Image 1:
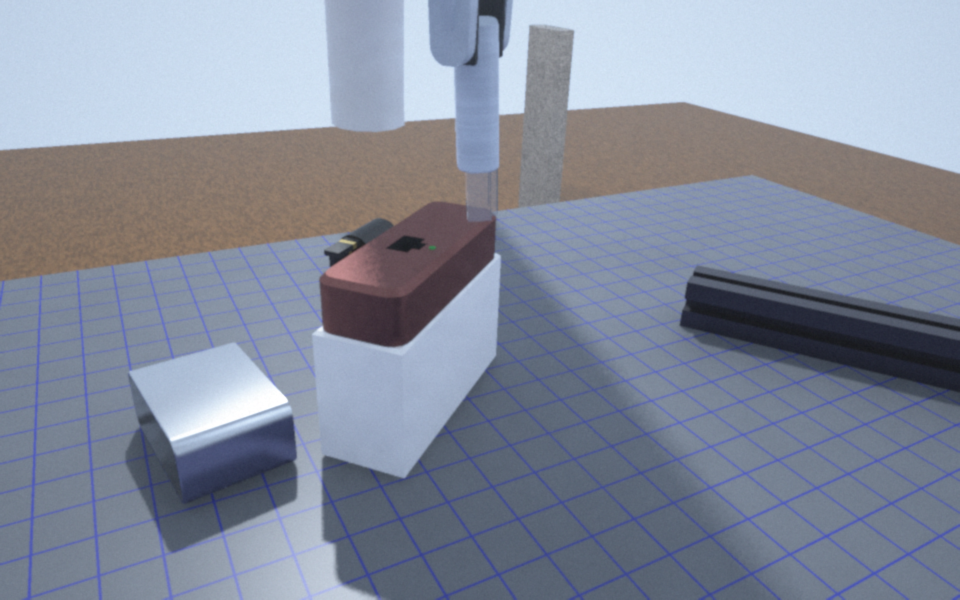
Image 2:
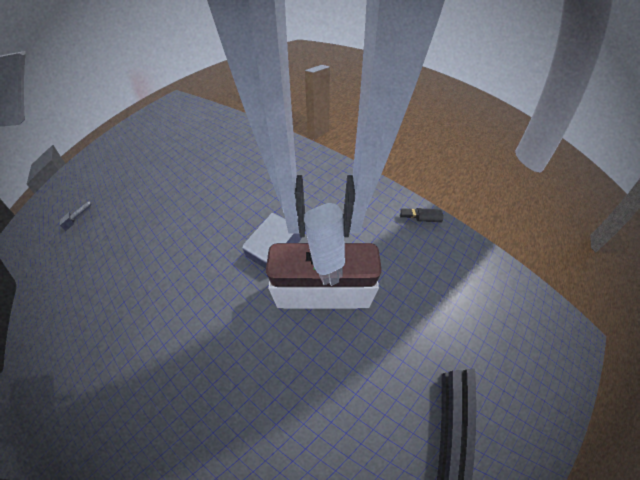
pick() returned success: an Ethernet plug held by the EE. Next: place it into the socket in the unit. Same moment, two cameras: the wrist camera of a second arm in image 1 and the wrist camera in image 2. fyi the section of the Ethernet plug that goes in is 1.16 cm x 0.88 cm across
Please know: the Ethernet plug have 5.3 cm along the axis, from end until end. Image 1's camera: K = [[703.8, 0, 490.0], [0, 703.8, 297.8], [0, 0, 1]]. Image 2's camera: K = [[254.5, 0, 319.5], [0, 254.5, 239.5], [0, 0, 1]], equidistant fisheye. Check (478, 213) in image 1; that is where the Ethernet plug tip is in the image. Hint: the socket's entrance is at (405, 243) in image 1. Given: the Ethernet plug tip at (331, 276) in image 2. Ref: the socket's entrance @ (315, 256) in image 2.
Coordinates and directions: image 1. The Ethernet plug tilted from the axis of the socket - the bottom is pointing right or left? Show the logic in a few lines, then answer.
Bottom at (478, 213)
30 mm back along its center line: (476, 110)
If it were straight, that would be at (482, 108)
The difference has a component of 5.7 px left
At about 3.71 px/mm, that's 5.7 / 3.71 = 1.5 mm
Its back end leans asin(1.5 / 30) = 3° that way, so its bottom points right
So: right

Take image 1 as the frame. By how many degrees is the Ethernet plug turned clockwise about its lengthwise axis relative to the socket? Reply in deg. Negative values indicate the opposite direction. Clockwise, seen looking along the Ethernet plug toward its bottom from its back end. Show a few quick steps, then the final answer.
Across its bottom, its midline runs from (463, 214) to (493, 212)
Matched to the socket, that would run from (464, 211) to (492, 215)
So it's rolled about 25° counterclockwise
So: -25

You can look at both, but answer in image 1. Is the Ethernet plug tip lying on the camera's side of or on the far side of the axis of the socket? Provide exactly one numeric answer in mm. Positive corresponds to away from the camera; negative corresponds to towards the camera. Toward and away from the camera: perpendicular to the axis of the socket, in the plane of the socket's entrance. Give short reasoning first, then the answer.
Image 1: bottom at (478, 213), socket at (405, 243)
Image 2: bottom at (331, 276), socket at (315, 256)
Let g be the gap along the axis, d the offset away from image 1's camera, and s the offset to the right in image 1
s ≈ 21.0 mm
In image 1 it looks 8.6 mm out along the axis: 0.93 g + 0.37 d - 0.02 s = 8.6
In image 2 it looks 8.5 mm across the axis (right is positive): 0.93 d + 0.36 s = 8.5
Solving: g = 9.3 mm, d = 1.0 mm
So: 1.0

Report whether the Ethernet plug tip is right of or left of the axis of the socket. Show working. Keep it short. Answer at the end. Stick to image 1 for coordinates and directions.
Bottom at (478, 213), socket at (405, 243)
Gap along the axis ≈ 9.3 mm
Pushed straight in, it lands at (477, 243)
Its miss has a component of 71.6 px right
Scale that way ≈ 3.41 px/mm
Offset = 71.6 / 3.41 = 21.0 mm
So: right

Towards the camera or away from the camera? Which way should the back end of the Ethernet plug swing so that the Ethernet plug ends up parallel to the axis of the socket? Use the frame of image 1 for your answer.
away
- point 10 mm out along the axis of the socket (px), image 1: (405, 210)
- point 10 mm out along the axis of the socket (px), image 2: (314, 248)
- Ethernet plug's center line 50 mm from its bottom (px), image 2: (323, 219)
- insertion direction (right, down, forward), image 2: [0.00, 0.57, 0.82]
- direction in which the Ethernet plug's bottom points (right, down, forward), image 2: [0.10, 0.58, 0.81]
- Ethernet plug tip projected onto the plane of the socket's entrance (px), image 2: (330, 283)

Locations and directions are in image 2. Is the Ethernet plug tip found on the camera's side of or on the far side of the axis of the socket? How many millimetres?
camera's side, 18.7 mm

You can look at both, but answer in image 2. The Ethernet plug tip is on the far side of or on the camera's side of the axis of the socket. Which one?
camera's side
